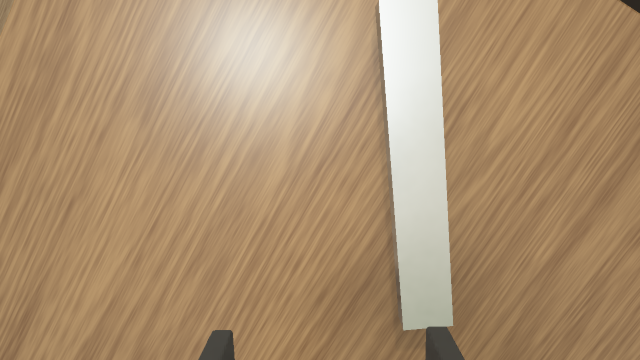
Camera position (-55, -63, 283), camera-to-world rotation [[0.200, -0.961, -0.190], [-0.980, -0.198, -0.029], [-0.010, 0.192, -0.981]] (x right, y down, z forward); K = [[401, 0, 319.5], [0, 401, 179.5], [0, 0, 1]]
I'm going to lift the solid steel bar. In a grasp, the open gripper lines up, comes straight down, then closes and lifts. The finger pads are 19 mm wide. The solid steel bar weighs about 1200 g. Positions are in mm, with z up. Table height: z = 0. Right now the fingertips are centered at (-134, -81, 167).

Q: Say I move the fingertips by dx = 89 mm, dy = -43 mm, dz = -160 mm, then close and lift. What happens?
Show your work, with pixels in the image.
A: Open fingertips: (370, 106) and (461, 104)
Their height above the table: 8 mm
Way in: clear.
The fingers overlap it by 11 mm from their tips.
Width at the pads: 37 mm
Once gripped, the pads press on it head-on.
Weight: about 1200 g
Center of mass: (415, 173), 46 mm horizontally from the middle of where it's gripped
That's more twist than the pads can resist.
Answer: It swings in the fingers, since they grip too far from its center of mass.

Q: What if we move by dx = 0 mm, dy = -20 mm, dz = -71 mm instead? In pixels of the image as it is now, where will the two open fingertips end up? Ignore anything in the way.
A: (306, 277) and (429, 275)

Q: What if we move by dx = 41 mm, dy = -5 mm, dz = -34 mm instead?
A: (284, 212) and (443, 209)

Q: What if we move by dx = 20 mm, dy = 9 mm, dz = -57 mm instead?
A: (250, 237) and (385, 234)

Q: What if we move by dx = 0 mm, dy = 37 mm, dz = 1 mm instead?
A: (119, 340) and (311, 336)

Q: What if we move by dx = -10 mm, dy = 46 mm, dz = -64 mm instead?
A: (167, 275) and (294, 273)
